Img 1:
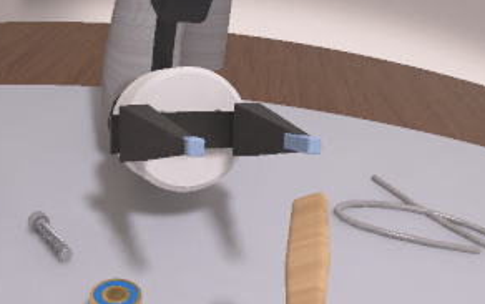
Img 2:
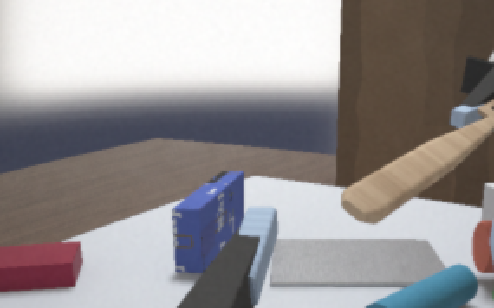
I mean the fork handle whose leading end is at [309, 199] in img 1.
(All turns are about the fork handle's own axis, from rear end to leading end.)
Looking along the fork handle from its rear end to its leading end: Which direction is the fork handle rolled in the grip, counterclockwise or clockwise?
counterclockwise
